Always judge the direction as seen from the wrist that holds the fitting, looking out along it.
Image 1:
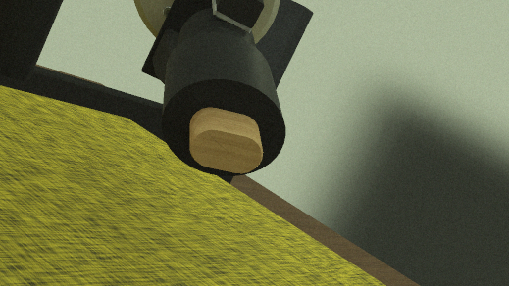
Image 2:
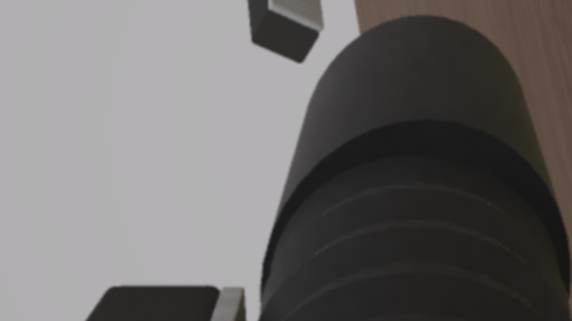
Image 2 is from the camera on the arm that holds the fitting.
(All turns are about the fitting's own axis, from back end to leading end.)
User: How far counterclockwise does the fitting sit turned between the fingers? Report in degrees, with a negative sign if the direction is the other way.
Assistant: -13
